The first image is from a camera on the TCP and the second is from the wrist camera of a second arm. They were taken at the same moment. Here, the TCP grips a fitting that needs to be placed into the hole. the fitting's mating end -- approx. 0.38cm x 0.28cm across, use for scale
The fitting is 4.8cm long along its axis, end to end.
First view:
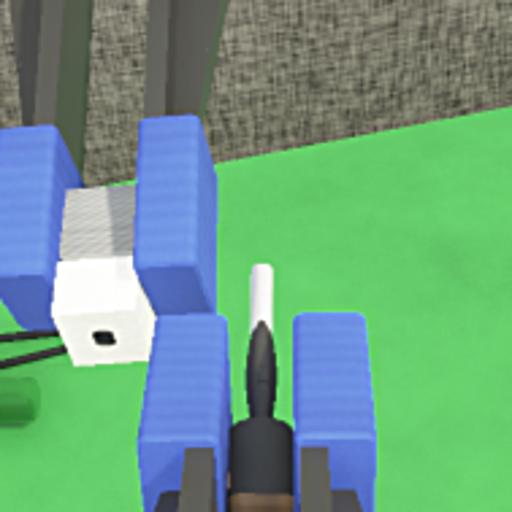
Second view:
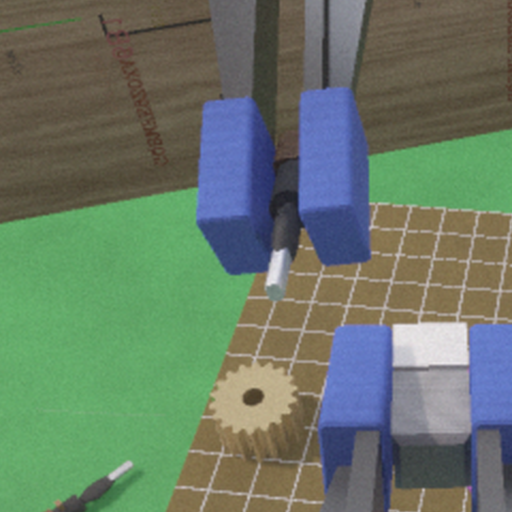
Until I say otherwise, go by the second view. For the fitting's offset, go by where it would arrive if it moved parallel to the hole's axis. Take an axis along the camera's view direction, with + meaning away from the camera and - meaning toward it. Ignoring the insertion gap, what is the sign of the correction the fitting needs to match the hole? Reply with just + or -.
+
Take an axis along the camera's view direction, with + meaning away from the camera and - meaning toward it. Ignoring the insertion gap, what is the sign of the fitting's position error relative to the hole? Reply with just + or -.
-
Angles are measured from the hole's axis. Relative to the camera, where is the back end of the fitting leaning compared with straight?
Away from the camera
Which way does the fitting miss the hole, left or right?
left
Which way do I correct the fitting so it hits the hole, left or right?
right
